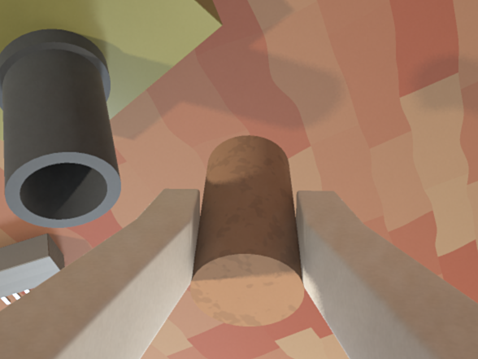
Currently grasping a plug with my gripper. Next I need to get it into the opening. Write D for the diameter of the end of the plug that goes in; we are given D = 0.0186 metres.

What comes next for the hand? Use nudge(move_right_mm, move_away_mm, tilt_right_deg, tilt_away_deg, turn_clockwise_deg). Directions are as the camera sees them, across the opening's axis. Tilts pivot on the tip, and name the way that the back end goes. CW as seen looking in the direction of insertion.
nudge(-39.9, 0.9, 15, 10, 0)
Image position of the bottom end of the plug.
x=248, y=167
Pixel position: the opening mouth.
x=64, y=192
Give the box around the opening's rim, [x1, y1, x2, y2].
[19, 162, 107, 219]
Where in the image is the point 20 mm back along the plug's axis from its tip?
x=247, y=235
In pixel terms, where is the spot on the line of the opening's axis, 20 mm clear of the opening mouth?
x=72, y=268
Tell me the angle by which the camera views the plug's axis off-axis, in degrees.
40°
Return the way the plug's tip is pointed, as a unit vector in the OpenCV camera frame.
[0.10, -0.65, 0.75]
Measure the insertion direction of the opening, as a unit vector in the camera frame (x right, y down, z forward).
[-0.19, -0.74, 0.65]
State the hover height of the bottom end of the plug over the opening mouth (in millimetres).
5.6 mm
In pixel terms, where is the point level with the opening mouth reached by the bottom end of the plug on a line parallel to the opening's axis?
x=241, y=148
